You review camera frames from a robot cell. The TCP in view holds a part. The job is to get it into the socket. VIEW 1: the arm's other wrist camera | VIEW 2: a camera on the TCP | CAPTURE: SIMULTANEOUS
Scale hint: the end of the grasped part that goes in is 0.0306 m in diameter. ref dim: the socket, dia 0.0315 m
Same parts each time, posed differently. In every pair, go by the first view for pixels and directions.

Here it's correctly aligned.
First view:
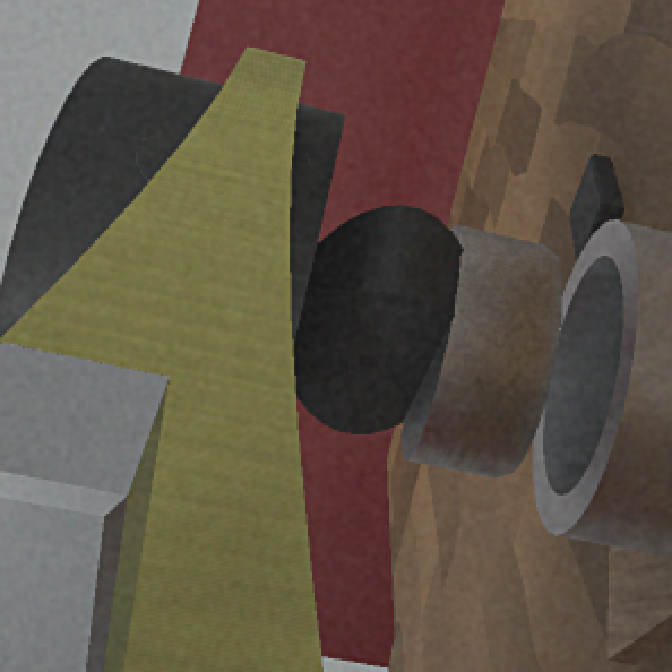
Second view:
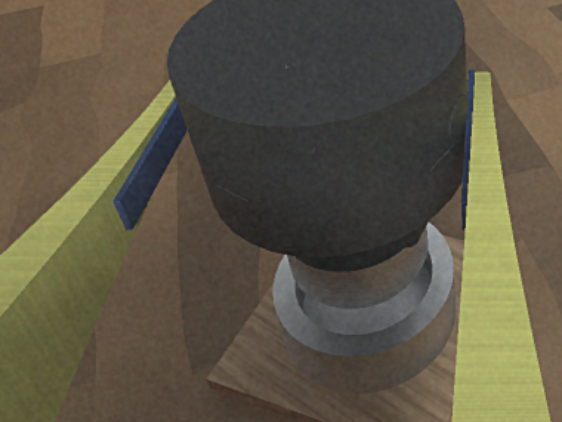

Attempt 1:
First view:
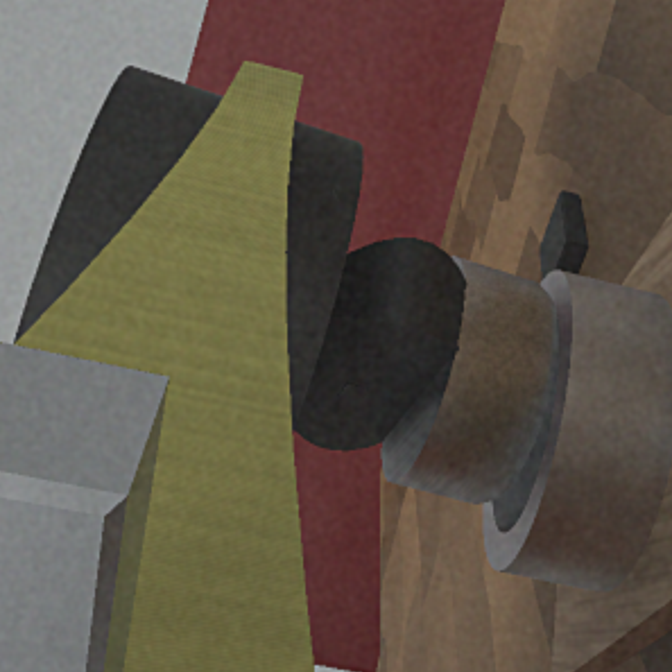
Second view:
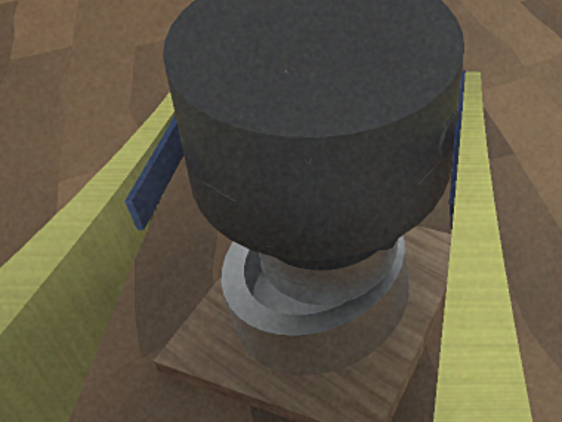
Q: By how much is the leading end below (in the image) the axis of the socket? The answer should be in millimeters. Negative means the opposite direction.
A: -2.6
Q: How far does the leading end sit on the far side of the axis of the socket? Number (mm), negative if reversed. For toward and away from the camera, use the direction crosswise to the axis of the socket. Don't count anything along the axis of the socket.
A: -3.2
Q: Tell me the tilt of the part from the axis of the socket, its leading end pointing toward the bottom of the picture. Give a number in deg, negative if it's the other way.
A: 3
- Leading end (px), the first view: [511, 392]
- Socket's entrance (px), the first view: [524, 415]
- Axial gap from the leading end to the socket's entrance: 3.0 mm

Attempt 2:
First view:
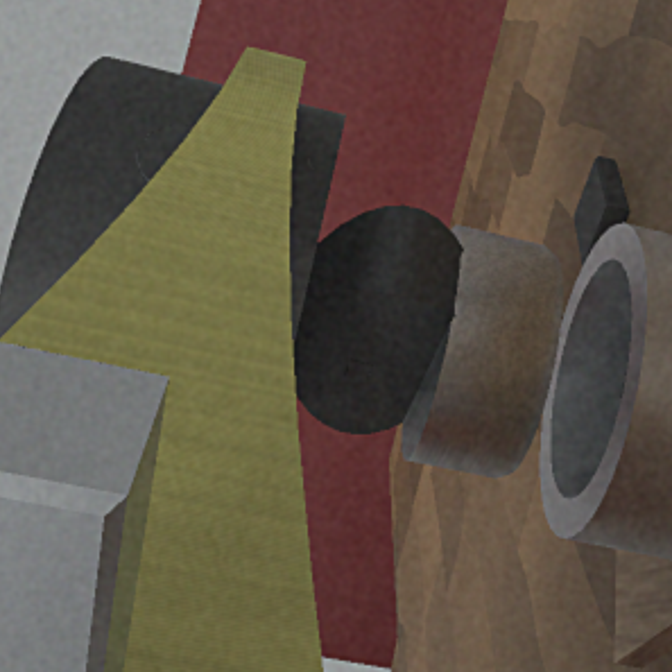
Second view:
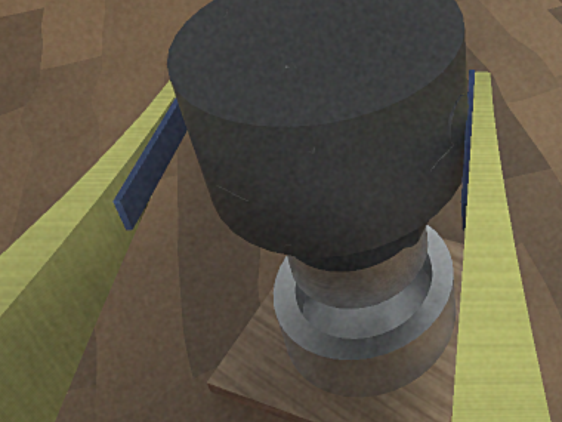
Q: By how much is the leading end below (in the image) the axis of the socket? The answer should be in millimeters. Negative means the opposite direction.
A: -0.2
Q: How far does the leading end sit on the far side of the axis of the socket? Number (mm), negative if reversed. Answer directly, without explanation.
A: 0.1
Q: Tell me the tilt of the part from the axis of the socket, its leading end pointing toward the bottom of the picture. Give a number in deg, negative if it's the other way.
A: 0
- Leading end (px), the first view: [527, 361]
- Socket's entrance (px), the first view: [587, 376]
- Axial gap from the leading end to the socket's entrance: 8.3 mm

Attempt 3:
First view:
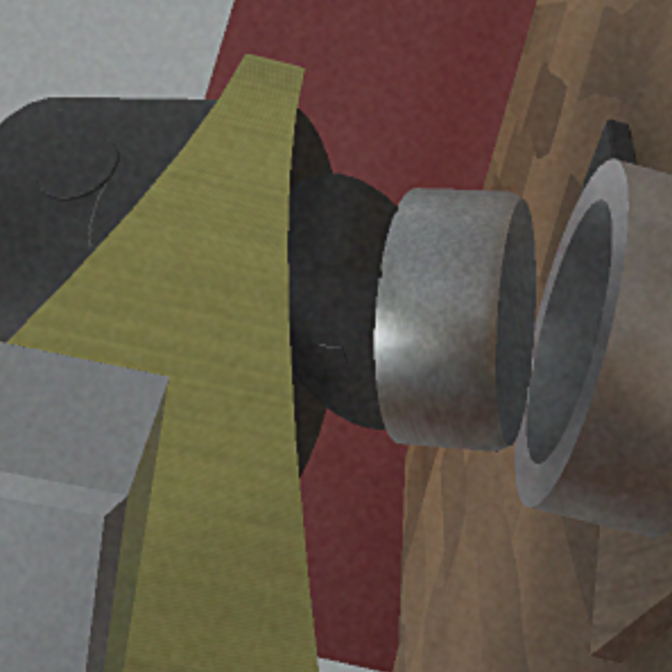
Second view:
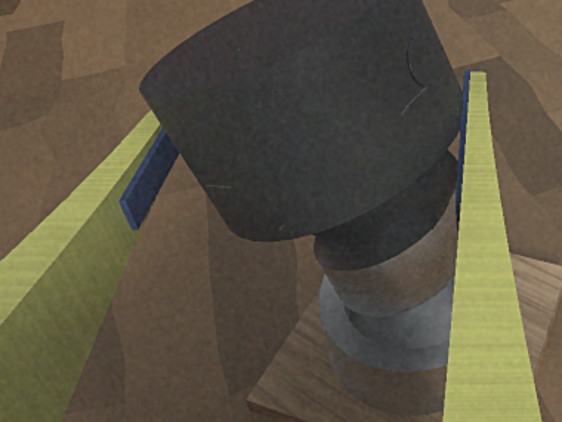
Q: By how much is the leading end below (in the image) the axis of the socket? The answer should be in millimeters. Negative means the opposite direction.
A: 0.5
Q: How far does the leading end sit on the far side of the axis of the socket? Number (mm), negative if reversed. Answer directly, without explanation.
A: 2.0
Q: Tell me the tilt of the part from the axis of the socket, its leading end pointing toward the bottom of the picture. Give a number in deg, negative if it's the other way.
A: -11
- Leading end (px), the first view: [518, 321]
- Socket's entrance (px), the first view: [566, 329]
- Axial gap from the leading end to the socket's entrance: 5.4 mm

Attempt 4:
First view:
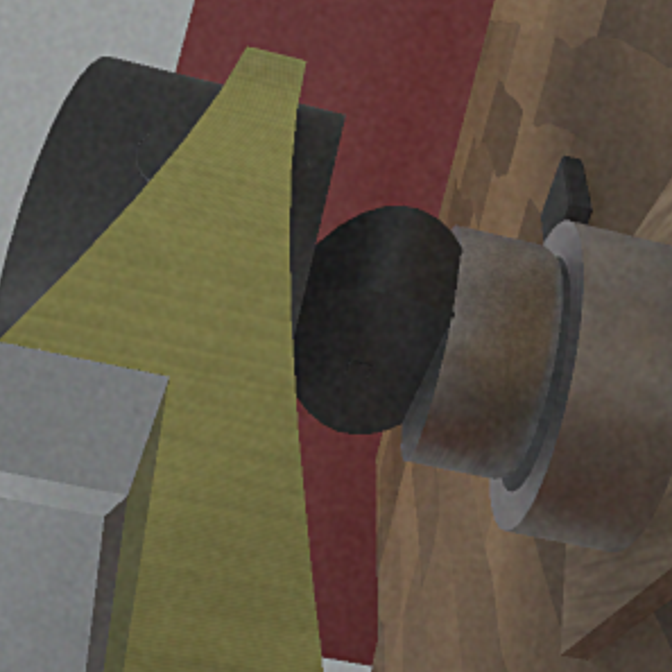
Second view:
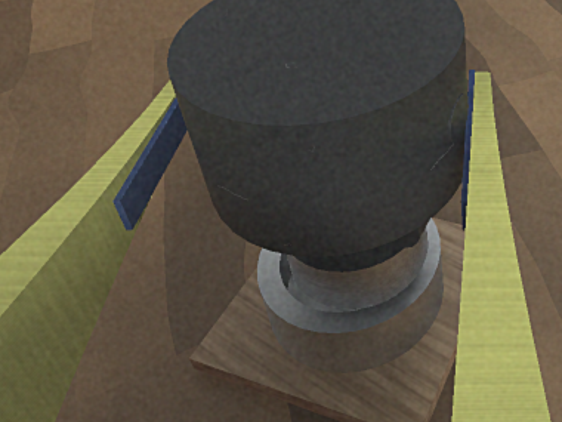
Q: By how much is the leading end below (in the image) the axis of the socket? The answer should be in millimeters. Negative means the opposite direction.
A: -1.0
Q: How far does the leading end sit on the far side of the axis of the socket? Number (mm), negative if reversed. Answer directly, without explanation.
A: -3.2
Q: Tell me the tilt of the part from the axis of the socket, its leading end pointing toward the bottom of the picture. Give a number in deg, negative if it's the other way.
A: 0
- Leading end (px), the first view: [526, 362]
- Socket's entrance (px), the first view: [532, 371]
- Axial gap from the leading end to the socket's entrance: 1.6 mm

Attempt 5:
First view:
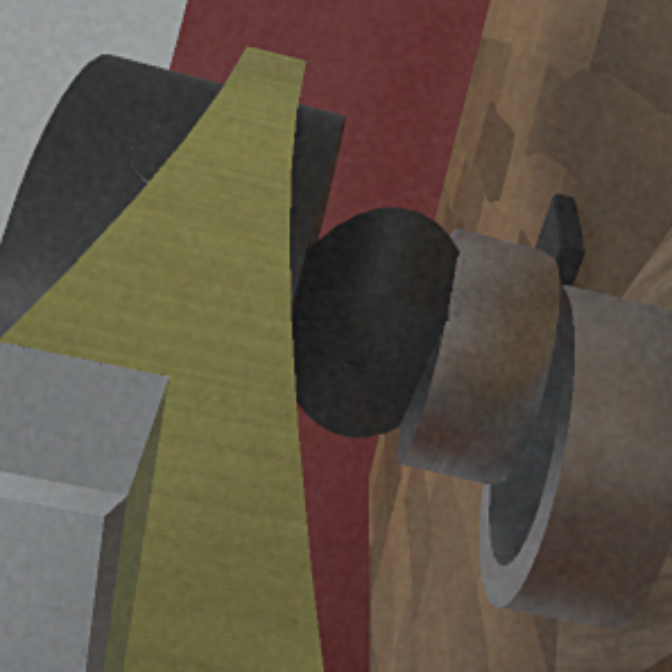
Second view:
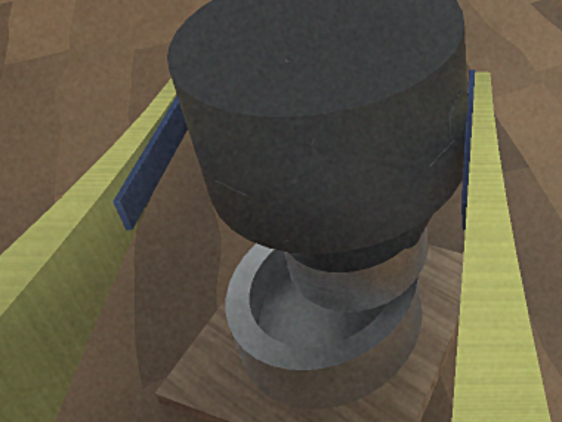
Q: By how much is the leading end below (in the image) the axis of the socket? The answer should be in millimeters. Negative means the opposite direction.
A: -9.0
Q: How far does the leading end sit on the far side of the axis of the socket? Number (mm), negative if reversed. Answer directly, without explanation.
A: -1.3
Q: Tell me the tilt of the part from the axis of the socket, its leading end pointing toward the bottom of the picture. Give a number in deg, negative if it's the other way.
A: 1
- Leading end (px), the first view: [524, 367]
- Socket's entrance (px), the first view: [522, 439]
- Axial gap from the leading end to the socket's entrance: 1.9 mm
